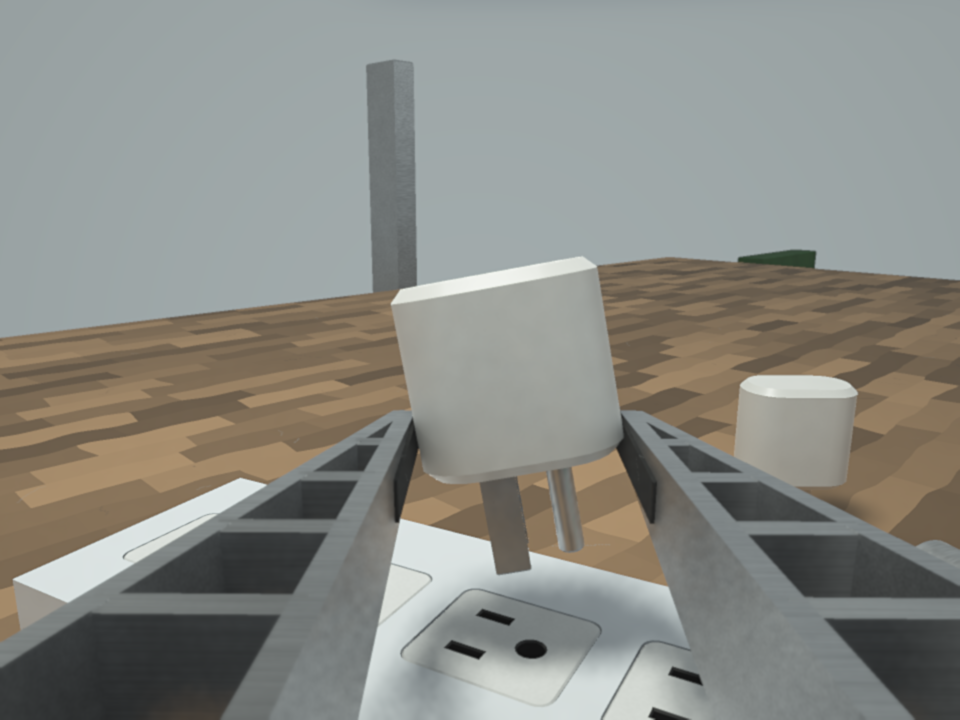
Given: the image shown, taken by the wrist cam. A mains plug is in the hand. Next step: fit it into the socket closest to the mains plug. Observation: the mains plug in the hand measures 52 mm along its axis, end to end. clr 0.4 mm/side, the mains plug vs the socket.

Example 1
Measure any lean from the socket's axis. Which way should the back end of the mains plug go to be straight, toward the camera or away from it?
Toward the camera, by 6°.
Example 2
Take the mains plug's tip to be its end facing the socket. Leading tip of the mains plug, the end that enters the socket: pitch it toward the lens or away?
Away
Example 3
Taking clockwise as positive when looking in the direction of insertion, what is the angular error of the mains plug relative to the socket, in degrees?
-28°
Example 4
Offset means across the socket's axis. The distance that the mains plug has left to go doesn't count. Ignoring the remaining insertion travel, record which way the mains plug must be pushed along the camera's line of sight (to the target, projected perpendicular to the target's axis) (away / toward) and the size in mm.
Away, 3.0 mm
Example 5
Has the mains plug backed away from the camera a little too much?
No
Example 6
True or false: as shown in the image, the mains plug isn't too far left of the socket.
True
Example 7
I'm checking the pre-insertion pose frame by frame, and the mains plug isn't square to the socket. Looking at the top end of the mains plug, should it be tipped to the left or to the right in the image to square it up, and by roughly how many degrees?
To the right, about 11°
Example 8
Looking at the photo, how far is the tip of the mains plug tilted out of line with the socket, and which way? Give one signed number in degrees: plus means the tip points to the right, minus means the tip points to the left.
11°
